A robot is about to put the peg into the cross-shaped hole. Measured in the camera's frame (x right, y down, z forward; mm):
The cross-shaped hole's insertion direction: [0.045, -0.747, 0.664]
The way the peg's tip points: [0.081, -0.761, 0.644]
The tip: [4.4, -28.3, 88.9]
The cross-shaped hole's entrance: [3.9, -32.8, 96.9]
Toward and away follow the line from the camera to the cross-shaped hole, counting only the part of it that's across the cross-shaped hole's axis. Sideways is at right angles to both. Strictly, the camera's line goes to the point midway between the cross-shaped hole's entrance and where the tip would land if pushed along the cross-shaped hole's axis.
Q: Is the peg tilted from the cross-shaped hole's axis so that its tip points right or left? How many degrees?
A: 2.0° right

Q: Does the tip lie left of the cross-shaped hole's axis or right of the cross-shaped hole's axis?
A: right

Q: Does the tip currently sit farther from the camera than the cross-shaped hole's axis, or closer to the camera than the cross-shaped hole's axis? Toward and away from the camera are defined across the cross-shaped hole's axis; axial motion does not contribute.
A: closer

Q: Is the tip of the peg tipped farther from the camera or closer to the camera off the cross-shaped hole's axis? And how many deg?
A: 1.4° closer
